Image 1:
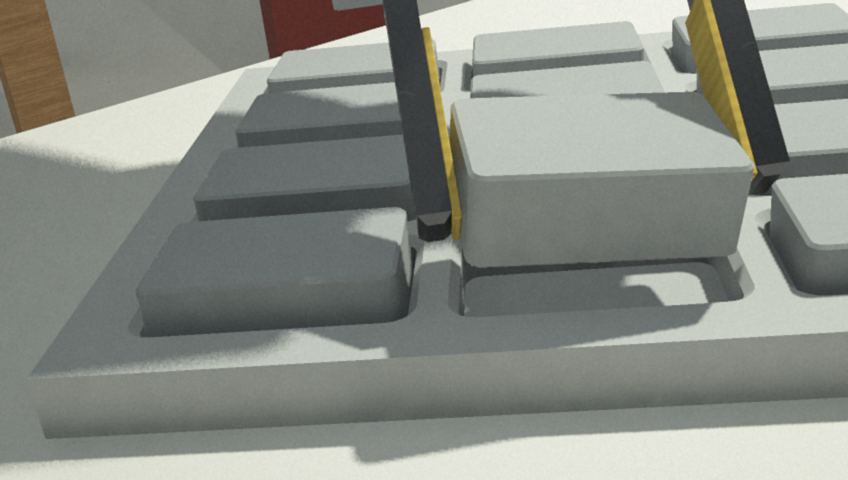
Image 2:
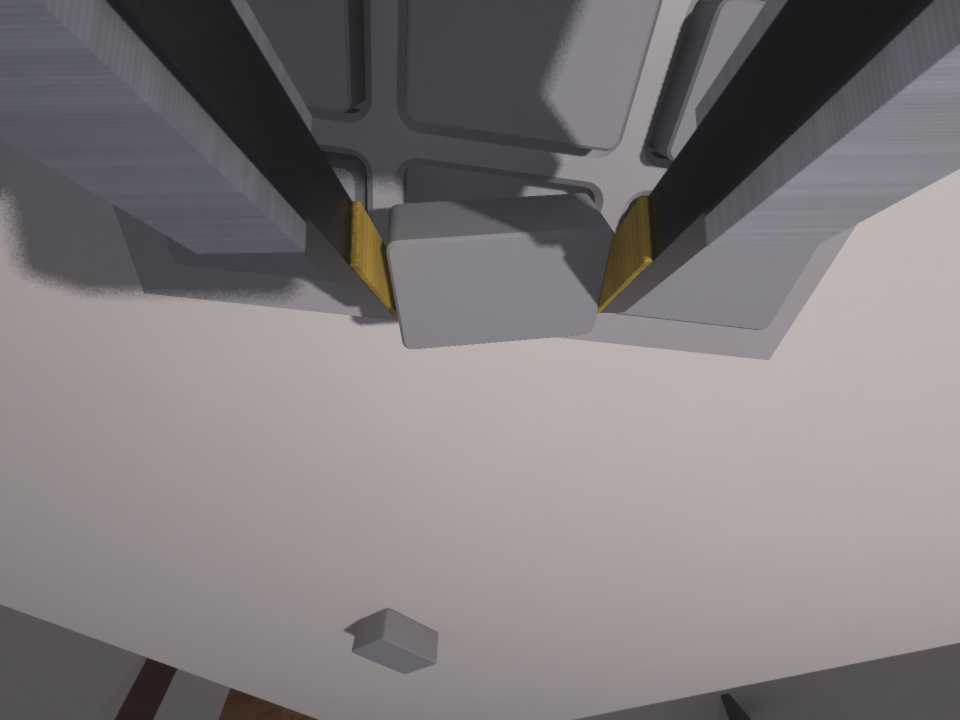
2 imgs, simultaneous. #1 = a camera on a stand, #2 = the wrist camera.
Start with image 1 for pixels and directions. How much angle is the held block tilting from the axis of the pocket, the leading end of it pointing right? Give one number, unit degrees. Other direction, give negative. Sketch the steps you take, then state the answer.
Leading end at (585,218)
20 mm back along its center line: (595,133)
If it were straight, that would be at (581,128)
The difference has a component of 13.4 px right
At about 5.05 px/mm, that's 13.4 / 5.05 = 2.7 mm
Its back end leans asin(2.7 / 20) = 8° that way, so its leading end points left
Answer: -8
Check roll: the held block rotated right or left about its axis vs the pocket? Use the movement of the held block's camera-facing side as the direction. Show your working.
Across its leading end, its midline runs from (459,223) to (708,212)
Matched to the pocket, that would run from (458,213) to (713,222)
So it's rolled about 8° right
Answer: right
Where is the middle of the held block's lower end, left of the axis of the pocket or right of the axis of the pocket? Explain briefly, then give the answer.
Leading end at (585,218), pocket at (592,261)
Gap along the axis ≈ 10.8 mm
Pushed straight in, it lands at (587,263)
Its miss has a component of 5.2 px left
Scale that way ≈ 4.71 px/mm
Offset = 5.2 / 4.71 = 1.1 mm
Answer: left
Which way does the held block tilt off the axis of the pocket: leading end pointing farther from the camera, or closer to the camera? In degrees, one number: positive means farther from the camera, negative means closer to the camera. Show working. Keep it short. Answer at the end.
If it were straight, the held block would be seen about 64° from end-on
It's seen about 58° from end-on
Its back end leans 64 - 58 = 6° closer to the camera, so its leading end points farther from the camera
Answer: 6
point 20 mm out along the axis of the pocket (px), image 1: (589,176)
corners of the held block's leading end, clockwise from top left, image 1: (450,183), (685,174), (735,256), (469,268)
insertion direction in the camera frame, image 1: [0.11, 0.89, 0.44]
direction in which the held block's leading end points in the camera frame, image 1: [-0.01, 0.84, 0.55]
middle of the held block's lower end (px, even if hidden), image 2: (490,253)
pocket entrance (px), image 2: (493,238)
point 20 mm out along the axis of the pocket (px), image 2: (496,265)
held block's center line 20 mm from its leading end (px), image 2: (501,293)
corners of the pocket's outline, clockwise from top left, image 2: (402,163), (600,190), (568,300), (399,281)
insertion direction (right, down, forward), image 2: [-0.01, -0.59, 0.81]
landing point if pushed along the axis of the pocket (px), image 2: (489,240)
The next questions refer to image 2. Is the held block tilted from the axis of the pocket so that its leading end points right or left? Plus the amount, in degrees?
left, 5 degrees
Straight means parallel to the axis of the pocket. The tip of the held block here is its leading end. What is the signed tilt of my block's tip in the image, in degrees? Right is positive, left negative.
-5°
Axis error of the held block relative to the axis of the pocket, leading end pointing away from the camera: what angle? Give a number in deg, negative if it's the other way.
-8
